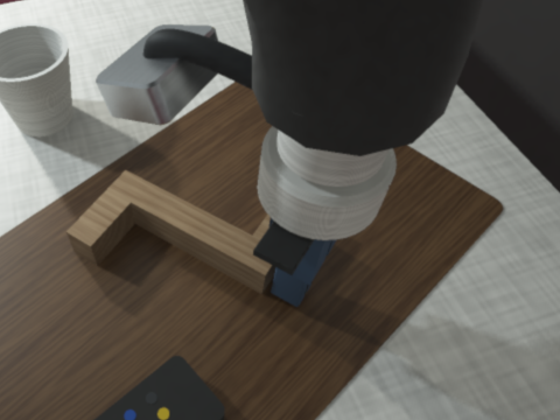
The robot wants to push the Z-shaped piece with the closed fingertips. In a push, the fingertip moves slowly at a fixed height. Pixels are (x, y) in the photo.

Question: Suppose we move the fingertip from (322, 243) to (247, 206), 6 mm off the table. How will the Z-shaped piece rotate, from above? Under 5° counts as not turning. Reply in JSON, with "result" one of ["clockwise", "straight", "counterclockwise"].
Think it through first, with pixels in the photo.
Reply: In the photo, it goes mostly left.
The center of mass is at (190, 229). Projected to the push's height, it's at (190, 235).
The push's line passes above the center of mass.
Pushing left, above the center of mass, turns it counterclockwise.
Answer: {"result": "counterclockwise"}
